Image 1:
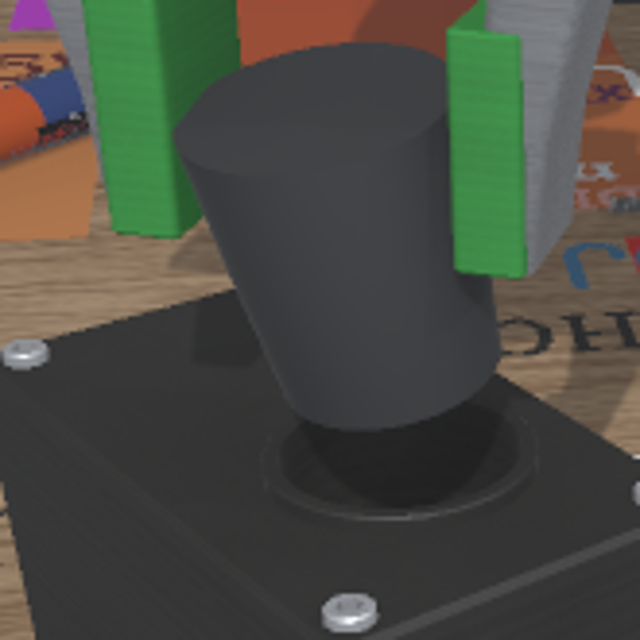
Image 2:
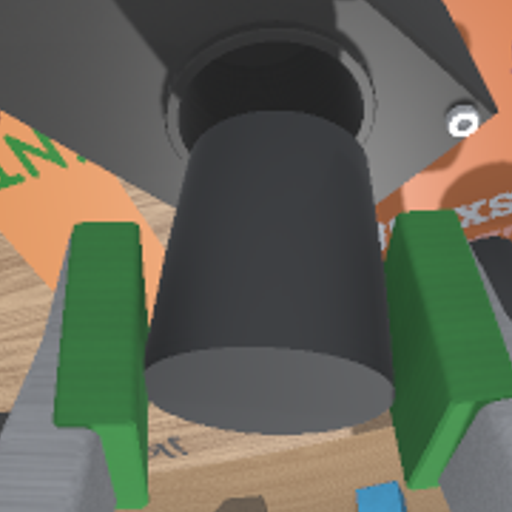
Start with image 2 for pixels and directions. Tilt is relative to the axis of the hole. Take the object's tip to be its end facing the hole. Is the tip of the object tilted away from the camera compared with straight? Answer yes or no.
no

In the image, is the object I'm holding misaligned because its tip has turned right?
Yes
